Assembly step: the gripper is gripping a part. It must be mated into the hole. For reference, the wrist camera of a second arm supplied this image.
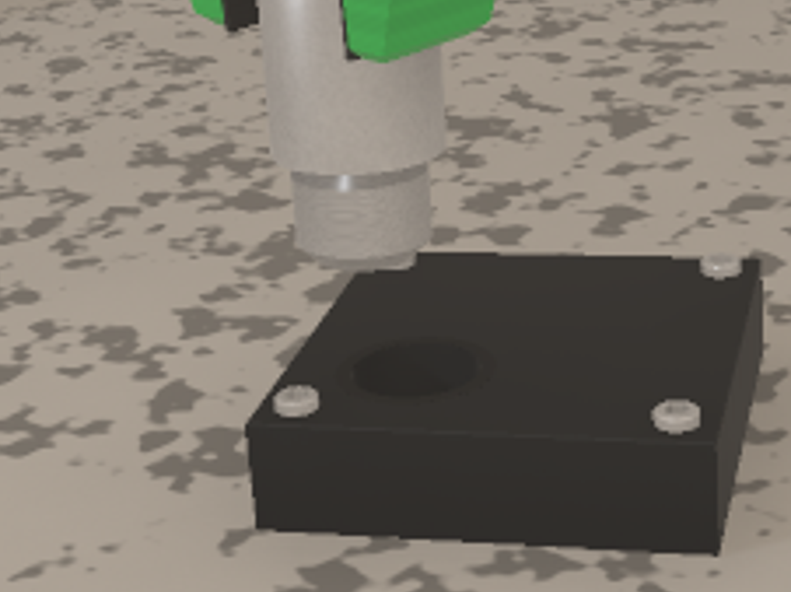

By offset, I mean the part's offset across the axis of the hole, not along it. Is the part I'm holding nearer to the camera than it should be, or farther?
It's nearer than it should be.

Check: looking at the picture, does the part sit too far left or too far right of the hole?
Too far left
